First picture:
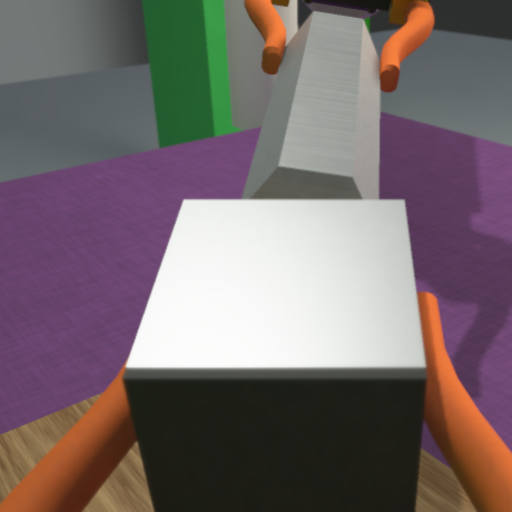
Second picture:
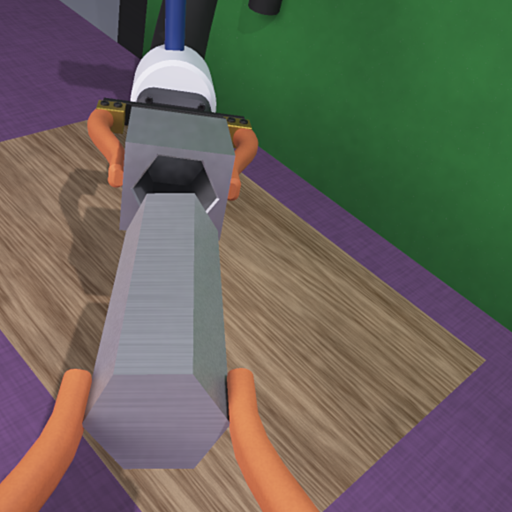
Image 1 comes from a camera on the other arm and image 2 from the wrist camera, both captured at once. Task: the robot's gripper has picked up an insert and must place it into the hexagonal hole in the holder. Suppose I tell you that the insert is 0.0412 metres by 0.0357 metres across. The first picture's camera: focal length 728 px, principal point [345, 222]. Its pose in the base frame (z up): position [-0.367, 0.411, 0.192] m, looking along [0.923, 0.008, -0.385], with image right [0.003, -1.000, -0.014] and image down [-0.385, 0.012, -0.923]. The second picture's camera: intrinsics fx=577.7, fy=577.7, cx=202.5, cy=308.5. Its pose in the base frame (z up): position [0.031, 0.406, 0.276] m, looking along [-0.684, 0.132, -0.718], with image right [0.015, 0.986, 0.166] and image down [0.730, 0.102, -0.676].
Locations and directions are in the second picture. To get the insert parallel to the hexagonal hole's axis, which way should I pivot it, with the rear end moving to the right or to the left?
right
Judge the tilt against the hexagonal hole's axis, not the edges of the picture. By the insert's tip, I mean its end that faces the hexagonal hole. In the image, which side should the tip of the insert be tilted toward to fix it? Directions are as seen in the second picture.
Left
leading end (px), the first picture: [308, 223]
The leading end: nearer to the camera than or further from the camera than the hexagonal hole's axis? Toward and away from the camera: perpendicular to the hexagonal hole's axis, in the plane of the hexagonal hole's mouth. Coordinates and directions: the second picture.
further
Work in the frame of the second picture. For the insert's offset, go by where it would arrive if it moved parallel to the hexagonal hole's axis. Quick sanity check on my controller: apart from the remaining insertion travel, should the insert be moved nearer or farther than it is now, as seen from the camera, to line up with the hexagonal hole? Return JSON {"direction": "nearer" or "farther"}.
{"direction": "nearer"}
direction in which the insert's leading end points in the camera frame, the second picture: [-0.01, -0.55, 0.83]
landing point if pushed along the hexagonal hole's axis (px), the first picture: [303, 290]
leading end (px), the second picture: [172, 230]
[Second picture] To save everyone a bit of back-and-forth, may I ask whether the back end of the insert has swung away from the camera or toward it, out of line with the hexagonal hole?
Toward
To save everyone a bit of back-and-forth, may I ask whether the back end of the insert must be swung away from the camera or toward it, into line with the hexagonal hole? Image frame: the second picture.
Away
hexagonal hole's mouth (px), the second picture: [175, 194]
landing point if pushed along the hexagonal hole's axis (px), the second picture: [171, 201]
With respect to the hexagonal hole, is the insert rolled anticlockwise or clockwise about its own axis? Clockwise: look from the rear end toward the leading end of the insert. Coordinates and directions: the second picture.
anticlockwise
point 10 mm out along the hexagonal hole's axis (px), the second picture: [175, 202]
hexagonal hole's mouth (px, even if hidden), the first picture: [297, 277]
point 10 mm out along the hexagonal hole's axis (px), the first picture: [299, 253]
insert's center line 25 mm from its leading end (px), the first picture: [314, 177]
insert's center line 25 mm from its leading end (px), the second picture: [169, 257]
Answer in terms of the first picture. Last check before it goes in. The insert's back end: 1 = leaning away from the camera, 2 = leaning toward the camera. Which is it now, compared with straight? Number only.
2
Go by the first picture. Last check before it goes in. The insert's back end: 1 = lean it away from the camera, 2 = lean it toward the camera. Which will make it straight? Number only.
1
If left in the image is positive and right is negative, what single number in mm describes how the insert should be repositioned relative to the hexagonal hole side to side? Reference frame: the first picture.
+1.7 mm
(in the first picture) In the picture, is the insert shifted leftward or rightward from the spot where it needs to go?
It's shifted rightward.
